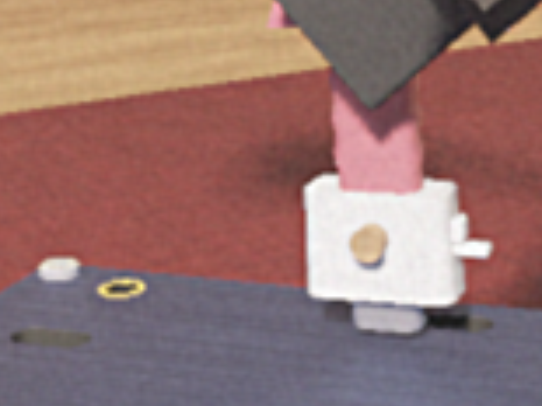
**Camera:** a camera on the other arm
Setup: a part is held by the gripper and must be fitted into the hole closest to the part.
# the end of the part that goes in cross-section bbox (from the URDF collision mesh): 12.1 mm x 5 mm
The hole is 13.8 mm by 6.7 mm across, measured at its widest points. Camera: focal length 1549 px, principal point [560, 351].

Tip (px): [389, 325]
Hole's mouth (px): [454, 322]
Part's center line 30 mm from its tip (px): [378, 151]
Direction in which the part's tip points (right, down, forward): [0.01, 0.92, 0.38]
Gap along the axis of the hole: 2.1 mm
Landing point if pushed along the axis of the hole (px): [389, 337]
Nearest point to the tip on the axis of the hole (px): [454, 310]

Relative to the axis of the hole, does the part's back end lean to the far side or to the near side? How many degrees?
0°

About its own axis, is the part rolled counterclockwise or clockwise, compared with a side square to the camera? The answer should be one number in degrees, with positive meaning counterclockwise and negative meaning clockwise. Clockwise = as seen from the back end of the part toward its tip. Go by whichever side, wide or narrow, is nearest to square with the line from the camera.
-21

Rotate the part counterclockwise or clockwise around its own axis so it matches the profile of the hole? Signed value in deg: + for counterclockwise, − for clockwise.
0

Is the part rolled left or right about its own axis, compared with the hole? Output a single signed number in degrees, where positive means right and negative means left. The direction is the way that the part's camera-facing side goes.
0

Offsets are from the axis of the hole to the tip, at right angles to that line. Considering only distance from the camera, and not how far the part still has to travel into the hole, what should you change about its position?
Move it farther from the camera

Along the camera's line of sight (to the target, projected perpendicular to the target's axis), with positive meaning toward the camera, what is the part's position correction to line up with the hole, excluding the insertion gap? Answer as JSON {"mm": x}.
{"mm": -6.2}
